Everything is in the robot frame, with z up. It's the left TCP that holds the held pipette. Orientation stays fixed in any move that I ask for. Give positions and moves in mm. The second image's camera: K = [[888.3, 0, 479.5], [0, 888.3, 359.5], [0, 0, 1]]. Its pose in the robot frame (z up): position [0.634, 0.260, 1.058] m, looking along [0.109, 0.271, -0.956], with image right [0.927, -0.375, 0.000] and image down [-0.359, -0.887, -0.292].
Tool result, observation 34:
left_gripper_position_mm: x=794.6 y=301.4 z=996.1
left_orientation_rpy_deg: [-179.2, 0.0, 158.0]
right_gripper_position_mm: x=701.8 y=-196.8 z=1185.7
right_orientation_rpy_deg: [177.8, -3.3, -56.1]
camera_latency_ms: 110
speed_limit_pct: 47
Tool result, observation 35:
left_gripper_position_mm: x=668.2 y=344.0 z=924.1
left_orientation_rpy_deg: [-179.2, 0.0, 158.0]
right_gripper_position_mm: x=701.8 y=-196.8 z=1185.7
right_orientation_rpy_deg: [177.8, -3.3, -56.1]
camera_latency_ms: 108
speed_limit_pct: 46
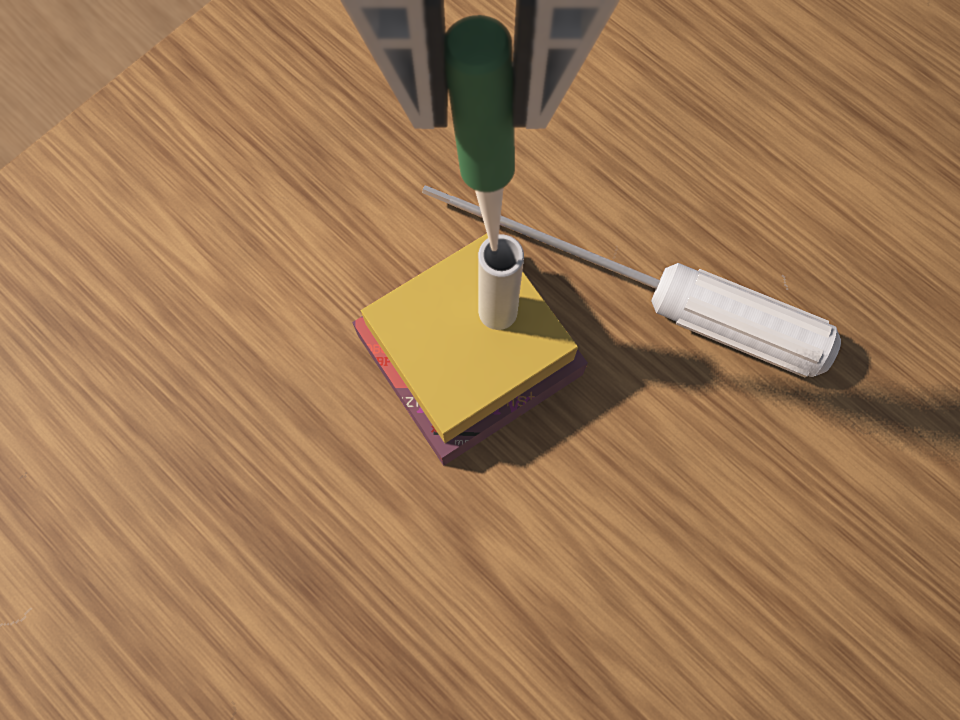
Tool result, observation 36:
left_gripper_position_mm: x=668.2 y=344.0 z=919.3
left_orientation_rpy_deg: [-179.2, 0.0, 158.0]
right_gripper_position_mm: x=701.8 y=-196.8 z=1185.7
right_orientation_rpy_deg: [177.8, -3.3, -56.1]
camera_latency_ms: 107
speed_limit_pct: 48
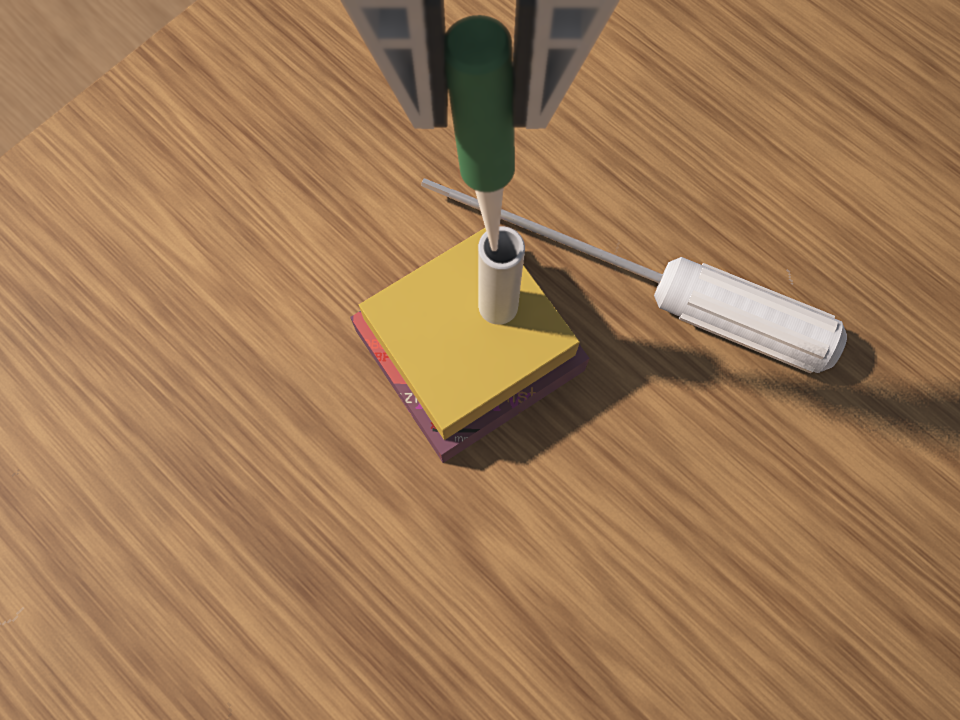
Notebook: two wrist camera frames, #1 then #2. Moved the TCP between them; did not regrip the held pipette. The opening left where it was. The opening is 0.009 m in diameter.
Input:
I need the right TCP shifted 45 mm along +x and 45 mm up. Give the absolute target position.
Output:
x=746.8 y=-196.8 z=1230.7
